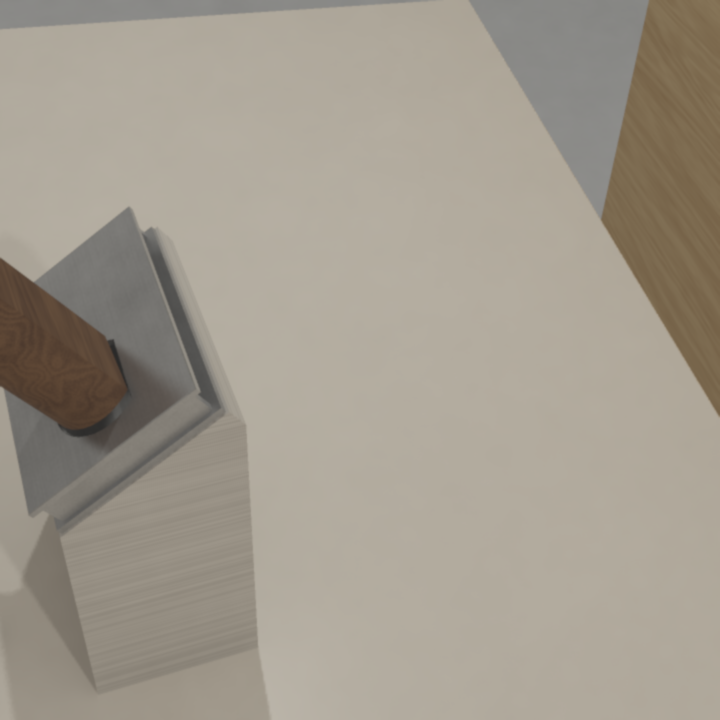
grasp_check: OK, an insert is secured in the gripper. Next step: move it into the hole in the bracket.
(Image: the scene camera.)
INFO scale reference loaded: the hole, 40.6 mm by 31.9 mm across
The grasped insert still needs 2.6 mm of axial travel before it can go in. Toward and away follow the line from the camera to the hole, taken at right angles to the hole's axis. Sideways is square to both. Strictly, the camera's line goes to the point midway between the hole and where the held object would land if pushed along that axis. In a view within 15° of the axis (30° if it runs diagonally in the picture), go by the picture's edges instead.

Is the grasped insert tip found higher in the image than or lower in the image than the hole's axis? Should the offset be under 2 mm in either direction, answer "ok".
ok

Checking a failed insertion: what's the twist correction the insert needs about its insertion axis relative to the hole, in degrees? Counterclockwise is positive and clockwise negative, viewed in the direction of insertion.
-4°

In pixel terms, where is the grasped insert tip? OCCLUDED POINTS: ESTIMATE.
(93, 381)

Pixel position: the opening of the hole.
(97, 387)

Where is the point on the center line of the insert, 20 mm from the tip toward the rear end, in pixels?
(56, 355)

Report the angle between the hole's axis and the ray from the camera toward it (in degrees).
53

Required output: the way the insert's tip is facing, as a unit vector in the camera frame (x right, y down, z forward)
[0.50, 0.48, 0.72]

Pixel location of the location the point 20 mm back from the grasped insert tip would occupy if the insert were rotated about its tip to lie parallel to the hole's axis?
(56, 355)

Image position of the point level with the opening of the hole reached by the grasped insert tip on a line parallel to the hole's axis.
(97, 384)

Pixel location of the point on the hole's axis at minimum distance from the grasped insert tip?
(93, 383)
